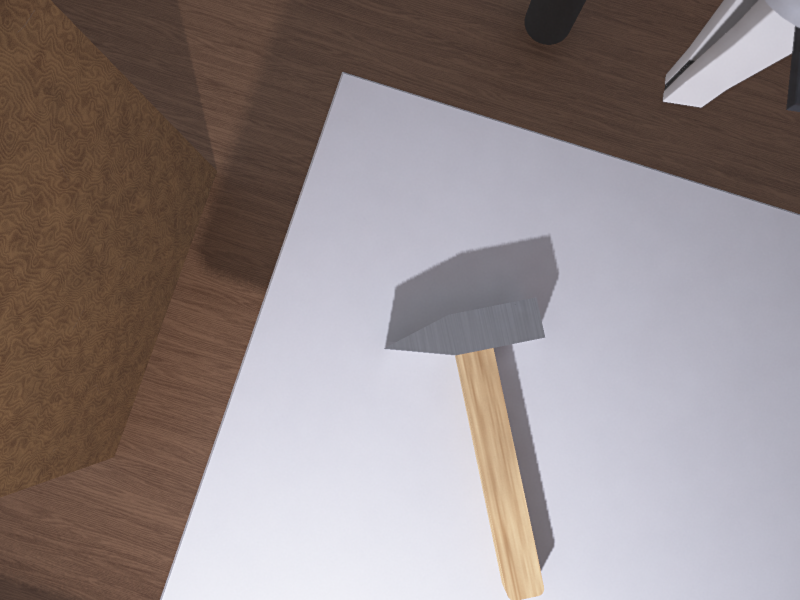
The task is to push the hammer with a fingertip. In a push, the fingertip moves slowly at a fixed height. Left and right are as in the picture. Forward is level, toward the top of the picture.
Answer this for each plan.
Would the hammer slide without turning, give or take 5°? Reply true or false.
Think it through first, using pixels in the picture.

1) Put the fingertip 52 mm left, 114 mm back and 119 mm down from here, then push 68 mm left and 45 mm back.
Center of mass: (477, 343)
Path: (552, 296) to (466, 355)
Looking along the push, its line passes 3 mm left of the center of mass.
That leaves almost no lever to turn it.
Answer: true
